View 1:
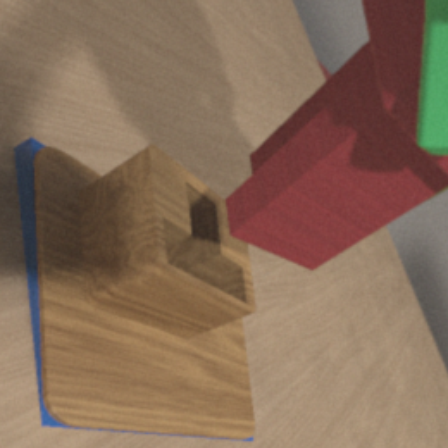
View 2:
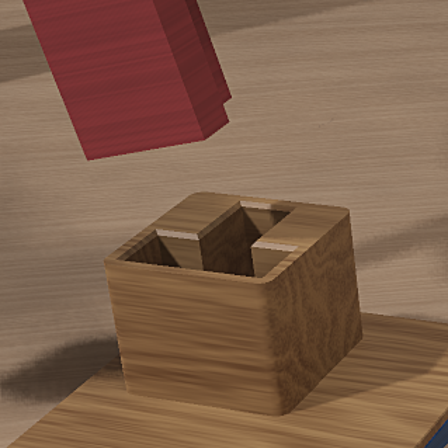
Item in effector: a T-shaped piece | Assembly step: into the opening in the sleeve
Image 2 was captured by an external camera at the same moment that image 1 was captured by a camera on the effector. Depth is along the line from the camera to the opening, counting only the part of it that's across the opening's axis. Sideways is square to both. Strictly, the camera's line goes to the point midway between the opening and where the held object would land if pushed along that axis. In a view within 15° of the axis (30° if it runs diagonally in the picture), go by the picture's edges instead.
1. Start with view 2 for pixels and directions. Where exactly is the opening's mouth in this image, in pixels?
(229, 235)
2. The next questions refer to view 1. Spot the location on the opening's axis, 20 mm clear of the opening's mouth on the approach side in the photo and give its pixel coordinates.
(255, 214)
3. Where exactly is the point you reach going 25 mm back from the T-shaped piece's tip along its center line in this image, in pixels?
(326, 160)
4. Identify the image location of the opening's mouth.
(208, 237)
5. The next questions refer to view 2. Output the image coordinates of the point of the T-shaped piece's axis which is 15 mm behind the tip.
(157, 61)
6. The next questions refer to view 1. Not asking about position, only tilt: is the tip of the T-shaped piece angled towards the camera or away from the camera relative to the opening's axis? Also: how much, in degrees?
11° away
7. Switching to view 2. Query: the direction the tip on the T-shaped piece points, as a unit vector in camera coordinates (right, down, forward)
[0.26, 0.89, 0.38]
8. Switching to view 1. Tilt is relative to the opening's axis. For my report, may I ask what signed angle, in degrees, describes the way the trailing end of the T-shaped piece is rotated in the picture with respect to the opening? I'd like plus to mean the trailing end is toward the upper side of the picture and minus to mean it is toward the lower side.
+9°
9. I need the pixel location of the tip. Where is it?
(268, 208)
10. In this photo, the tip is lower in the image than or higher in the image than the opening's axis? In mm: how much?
0.2 mm lower
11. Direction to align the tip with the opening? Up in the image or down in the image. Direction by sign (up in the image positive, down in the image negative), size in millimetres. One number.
0.2
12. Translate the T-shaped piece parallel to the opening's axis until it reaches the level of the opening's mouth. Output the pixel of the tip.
(198, 243)
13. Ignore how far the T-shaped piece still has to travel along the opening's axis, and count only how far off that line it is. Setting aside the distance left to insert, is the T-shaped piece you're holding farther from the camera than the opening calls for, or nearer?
Nearer
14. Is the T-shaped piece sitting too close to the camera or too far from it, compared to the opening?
Too close
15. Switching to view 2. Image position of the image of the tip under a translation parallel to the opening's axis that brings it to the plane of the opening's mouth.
(198, 241)
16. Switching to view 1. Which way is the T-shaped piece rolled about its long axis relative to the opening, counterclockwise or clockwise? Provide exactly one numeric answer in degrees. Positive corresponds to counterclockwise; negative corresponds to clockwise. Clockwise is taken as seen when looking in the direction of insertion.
1
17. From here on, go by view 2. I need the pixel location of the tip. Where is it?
(181, 124)
